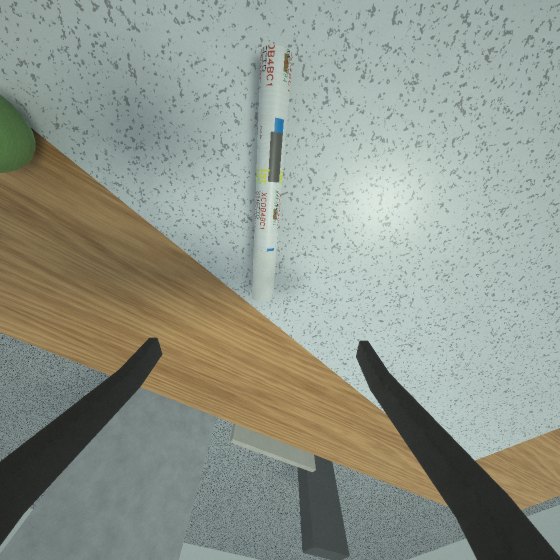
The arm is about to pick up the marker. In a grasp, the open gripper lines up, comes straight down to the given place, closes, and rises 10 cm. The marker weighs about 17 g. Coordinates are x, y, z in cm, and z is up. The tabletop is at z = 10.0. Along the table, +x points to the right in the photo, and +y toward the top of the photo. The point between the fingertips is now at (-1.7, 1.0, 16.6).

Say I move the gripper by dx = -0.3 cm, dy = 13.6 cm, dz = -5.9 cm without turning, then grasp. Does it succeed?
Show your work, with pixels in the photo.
Open fingertips: (148, 56) and (354, 60)
Their height above the table: 0.7 cm
Way in: clear.
The fingers overlap it by 0.9 cm from their tips.
Width at the pads: 1.5 cm
Once gripped, the pads press on it head-on.
Weight: about 17 g
Center of mass: (267, 202), 6.8 cm horizontally from the middle of where it's gripped
The pads can hold that.
Answer: Yes
